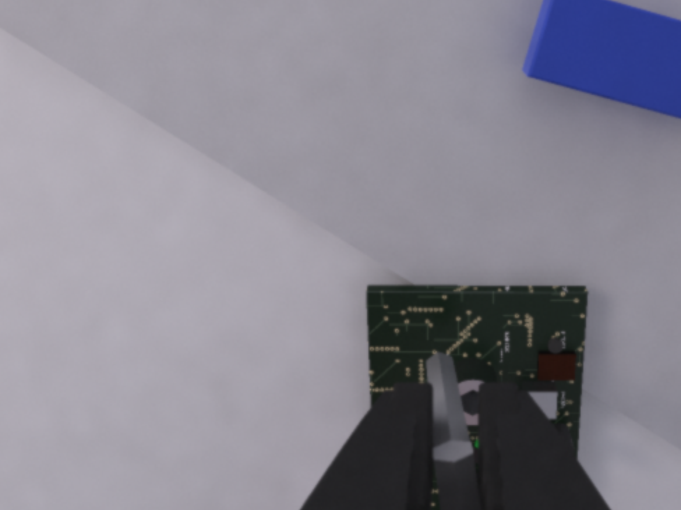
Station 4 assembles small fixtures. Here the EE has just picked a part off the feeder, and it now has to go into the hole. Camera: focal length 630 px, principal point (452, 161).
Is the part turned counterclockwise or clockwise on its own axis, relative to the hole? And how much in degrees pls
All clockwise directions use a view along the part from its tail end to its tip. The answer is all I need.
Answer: counterclockwise, 7°

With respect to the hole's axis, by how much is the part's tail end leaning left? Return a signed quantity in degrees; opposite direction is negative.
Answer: -4

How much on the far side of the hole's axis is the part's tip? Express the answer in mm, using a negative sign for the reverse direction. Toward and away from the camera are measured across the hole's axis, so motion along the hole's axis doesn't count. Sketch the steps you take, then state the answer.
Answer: Tip at (440, 365), hole at (472, 402)
Gap along the axis ≈ 3.1 mm
Pushed straight in, it lands at (440, 358)
Its miss has a component of 44.4 px towards the camera
Scale that way ≈ 3.57 px/mm
Offset = 44.4 / 3.57 = 12.4 mm
Answer: -12.4

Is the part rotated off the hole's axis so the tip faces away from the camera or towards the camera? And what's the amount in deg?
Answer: away, 14°
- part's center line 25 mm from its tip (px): (446, 409)
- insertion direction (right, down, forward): [0.01, -0.27, 0.96]
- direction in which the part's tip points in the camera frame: [-0.07, -0.02, 1.00]
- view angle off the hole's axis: 36°
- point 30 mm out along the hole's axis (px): (476, 497)
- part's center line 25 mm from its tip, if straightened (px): (436, 438)
